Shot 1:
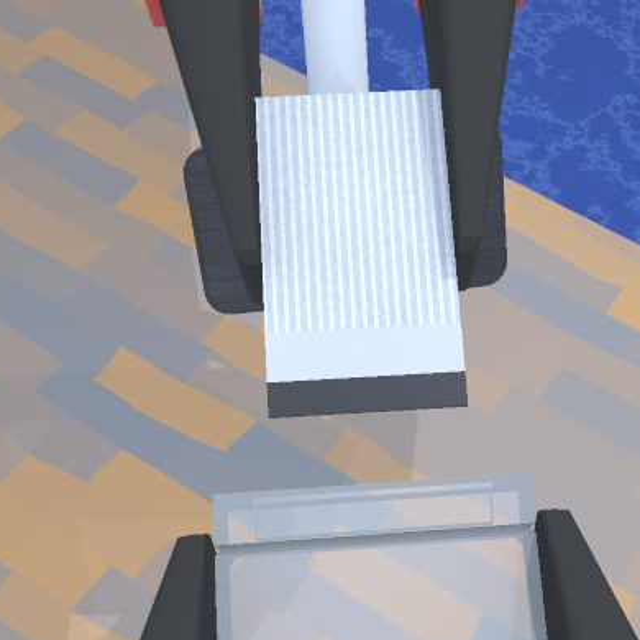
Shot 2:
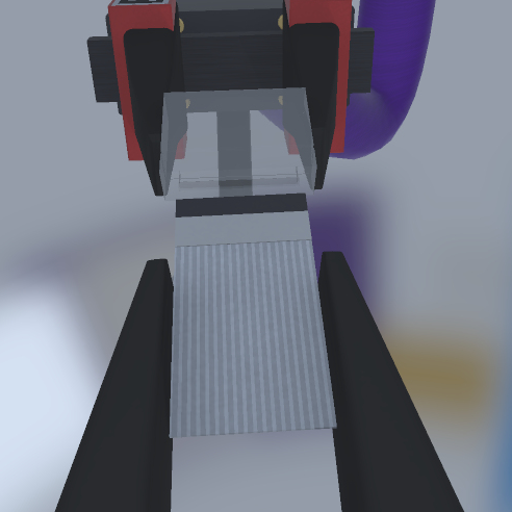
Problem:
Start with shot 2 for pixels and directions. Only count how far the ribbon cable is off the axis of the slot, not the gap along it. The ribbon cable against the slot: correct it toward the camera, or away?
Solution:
away
